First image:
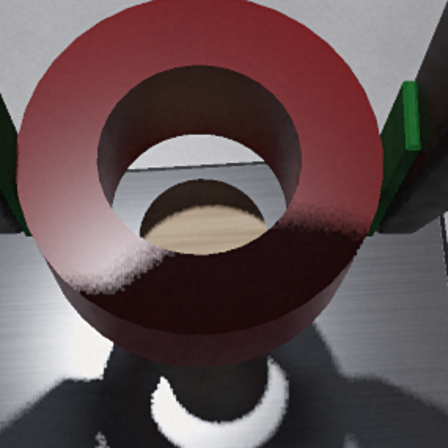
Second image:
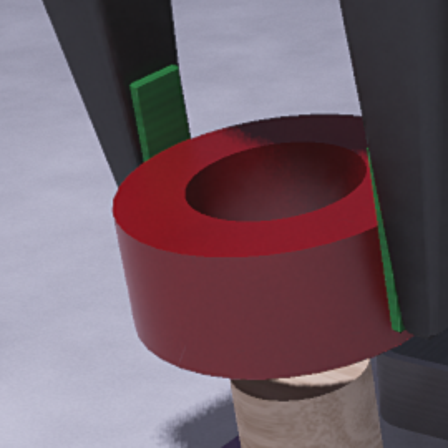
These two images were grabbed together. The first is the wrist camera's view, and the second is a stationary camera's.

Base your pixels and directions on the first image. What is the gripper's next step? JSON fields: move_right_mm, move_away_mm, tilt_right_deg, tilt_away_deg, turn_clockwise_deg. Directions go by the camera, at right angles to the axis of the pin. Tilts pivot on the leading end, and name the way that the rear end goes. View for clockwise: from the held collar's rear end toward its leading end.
{"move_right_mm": 0.7, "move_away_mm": 0.6, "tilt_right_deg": 0, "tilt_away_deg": 0, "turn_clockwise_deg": 0}
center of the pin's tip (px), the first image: [203, 239]
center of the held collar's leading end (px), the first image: [199, 214]
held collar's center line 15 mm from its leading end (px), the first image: [199, 176]
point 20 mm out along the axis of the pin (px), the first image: [203, 194]
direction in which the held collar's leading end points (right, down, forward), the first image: [0.00, 0.19, 0.98]
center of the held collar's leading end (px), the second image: [293, 295]
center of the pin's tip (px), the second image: [299, 362]
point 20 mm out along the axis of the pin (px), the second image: [282, 258]
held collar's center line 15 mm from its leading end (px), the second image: [281, 215]
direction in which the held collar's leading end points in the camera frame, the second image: [0.14, 0.93, 0.34]
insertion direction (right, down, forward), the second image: [0.14, 0.93, 0.34]
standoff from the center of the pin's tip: 13.0 mm
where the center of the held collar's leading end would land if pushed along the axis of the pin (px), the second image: [304, 362]
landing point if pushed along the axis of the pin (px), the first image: [199, 242]
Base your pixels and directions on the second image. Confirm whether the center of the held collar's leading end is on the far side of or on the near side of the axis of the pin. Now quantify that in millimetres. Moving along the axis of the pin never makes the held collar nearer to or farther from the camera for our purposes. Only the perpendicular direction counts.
near side, 0.2 mm
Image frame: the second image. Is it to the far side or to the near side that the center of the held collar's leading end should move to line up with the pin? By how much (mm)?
far side, 0.2 mm
